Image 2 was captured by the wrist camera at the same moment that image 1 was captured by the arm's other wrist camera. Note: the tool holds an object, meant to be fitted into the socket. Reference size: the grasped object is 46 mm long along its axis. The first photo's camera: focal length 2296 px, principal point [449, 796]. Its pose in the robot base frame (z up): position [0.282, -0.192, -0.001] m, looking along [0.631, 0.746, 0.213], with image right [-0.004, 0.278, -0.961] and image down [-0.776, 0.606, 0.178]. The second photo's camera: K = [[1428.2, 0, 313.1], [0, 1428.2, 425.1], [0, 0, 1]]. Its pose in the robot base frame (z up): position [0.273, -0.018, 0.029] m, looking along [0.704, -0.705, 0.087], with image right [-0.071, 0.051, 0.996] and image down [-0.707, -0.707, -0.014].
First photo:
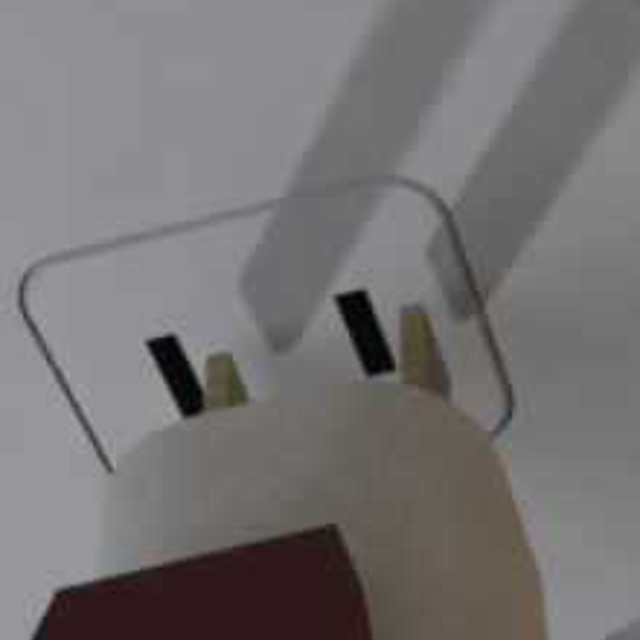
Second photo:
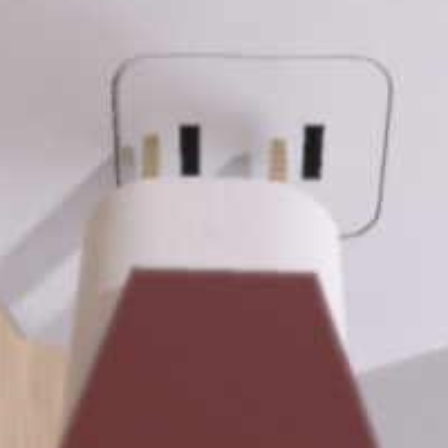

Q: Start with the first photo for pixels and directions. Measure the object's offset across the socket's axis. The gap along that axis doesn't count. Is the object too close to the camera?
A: Yes.
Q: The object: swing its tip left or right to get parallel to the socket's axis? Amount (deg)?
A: Right, 1 deg
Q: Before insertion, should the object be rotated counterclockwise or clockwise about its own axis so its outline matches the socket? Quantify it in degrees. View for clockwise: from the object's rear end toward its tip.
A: 0 deg
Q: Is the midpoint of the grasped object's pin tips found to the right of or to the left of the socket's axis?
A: Right
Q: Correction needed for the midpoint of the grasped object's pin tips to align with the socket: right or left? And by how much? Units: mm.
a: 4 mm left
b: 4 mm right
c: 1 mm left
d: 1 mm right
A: a
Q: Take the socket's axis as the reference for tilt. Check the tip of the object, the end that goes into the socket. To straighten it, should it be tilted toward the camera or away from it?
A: Toward the camera
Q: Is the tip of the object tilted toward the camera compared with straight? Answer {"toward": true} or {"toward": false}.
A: {"toward": false}
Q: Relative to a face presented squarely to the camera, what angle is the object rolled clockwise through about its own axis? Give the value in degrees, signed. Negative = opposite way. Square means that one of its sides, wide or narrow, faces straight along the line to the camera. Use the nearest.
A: -19
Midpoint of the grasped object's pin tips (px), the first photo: [329, 364]
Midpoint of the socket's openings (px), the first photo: [272, 355]
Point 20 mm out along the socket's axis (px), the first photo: [256, 578]
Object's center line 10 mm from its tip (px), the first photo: [328, 465]
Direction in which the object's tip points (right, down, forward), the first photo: [-0.03, -0.74, 0.67]
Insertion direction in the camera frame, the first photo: [0.00, -0.78, 0.63]
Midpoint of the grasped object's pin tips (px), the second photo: [215, 159]
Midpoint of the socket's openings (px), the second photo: [251, 152]
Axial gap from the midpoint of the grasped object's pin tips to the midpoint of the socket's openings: 2 mm
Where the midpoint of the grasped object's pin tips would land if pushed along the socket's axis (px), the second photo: [214, 149]
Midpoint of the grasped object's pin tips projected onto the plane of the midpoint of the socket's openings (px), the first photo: [330, 346]
